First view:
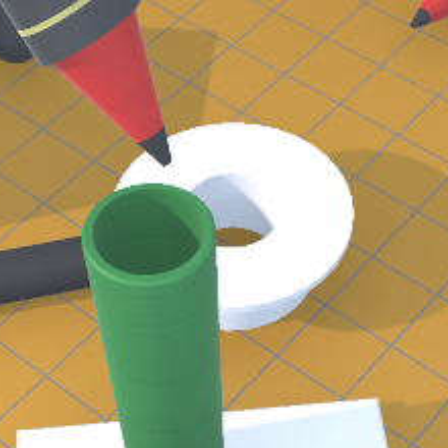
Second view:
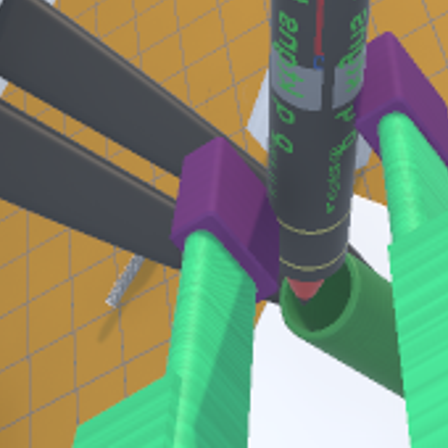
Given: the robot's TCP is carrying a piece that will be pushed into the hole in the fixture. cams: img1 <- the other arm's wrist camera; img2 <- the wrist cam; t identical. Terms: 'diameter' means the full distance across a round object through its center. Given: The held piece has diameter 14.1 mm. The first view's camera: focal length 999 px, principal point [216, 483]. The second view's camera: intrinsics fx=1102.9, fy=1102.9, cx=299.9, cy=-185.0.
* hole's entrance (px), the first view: [148, 230]
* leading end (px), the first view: [167, 163]
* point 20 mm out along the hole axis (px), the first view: [133, 108]
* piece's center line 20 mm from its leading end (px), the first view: [79, 14]
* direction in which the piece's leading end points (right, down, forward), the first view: [0.48, 0.68, 0.56]
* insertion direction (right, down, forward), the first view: [0.02, 0.47, 0.88]
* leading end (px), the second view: [304, 301]
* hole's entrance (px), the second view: [317, 290]
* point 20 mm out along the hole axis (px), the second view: [260, 253]
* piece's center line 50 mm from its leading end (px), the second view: [313, 125]
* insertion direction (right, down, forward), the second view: [0.52, 0.59, 0.61]
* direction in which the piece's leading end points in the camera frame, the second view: [-0.03, 0.81, 0.59]
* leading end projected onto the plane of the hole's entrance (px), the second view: [325, 314]
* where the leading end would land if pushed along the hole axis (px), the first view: [171, 206]
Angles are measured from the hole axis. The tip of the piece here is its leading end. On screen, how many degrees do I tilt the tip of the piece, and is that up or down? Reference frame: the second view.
27°, up
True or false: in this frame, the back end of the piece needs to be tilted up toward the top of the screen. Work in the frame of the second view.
False
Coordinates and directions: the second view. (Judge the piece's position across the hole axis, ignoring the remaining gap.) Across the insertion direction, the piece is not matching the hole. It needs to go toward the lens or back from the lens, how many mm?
Back from the lens, 4.1 mm.
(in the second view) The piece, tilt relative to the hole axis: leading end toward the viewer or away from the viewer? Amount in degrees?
away, 22°
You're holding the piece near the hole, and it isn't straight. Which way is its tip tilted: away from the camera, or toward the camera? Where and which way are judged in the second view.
away
